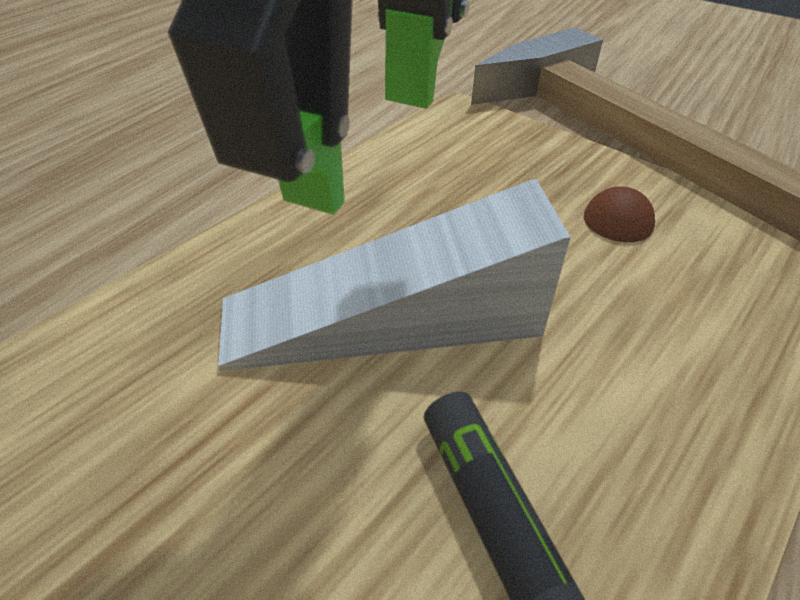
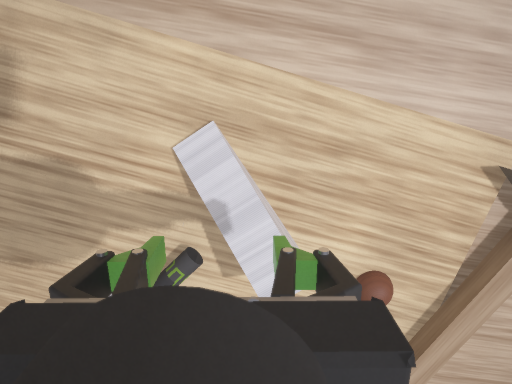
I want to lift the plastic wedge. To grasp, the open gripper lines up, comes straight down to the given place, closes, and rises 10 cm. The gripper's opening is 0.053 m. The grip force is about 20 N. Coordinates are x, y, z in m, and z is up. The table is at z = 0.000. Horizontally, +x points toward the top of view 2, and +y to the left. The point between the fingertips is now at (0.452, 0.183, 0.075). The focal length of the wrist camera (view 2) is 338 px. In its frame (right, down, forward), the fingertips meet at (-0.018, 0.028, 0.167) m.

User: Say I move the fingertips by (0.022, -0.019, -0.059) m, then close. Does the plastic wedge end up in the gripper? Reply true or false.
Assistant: false

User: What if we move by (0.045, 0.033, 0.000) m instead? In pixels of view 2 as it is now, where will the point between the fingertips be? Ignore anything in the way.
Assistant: (144, 158)

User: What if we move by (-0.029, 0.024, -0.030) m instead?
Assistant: (185, 269)

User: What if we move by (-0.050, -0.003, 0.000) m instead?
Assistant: (228, 333)

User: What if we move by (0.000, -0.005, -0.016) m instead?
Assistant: (231, 235)
